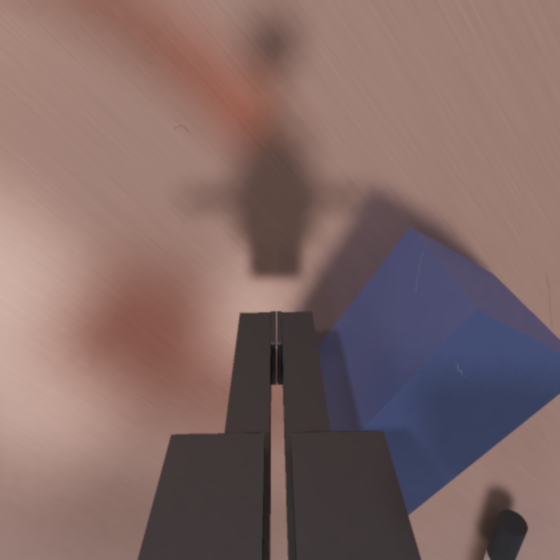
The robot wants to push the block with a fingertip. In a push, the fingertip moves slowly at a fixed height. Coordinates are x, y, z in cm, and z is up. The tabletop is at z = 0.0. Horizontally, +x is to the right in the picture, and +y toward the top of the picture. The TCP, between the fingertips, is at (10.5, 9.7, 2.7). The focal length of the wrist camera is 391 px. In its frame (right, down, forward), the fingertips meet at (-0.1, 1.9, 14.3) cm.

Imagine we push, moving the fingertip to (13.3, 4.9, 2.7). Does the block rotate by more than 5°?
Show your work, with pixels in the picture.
The push goes from (276, 331) to (342, 420).
In the picture, it goes mostly down.
The center of mass is at (398, 381). Projected to the push's height, it's at (397, 377).
The push's line passes left of the center of mass.
Pushing down, left of the center of mass, turns it counterclockwise.
Answer: Yes.
